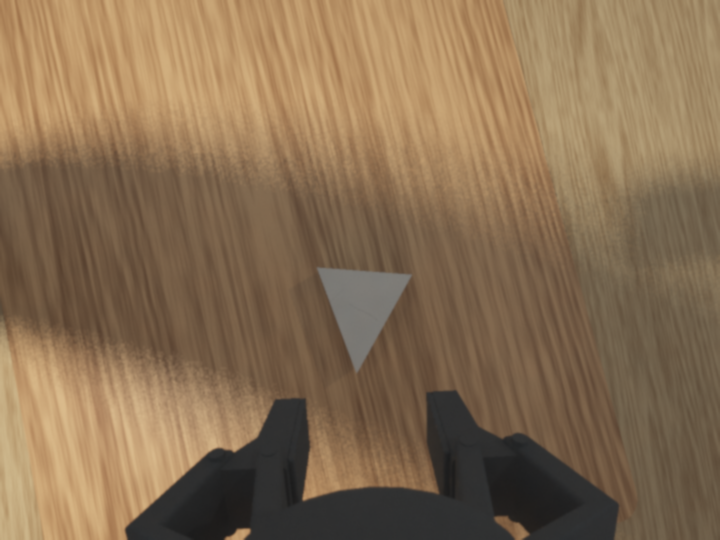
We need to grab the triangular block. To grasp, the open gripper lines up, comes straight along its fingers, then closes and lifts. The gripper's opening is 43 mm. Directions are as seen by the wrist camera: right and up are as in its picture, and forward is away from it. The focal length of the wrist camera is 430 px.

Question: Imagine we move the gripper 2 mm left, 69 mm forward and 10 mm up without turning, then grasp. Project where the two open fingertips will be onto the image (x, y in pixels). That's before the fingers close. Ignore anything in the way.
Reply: [319, 356] and [401, 352]

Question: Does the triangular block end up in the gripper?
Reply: No

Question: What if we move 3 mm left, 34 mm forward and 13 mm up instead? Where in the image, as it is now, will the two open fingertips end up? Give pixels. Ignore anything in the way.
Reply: [311, 366] and [408, 361]

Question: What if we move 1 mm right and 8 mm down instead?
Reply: [311, 446] and [429, 440]

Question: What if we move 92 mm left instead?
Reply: [55, 422] and [173, 416]

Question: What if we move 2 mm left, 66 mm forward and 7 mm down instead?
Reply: [320, 391] and [403, 387]

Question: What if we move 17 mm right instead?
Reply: [355, 422] and [473, 417]

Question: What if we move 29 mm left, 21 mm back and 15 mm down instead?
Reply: [209, 493] and [345, 486]

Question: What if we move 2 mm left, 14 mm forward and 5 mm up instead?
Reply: [308, 398] and [416, 393]

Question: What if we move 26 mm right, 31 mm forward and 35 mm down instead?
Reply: [377, 478] and [475, 473]
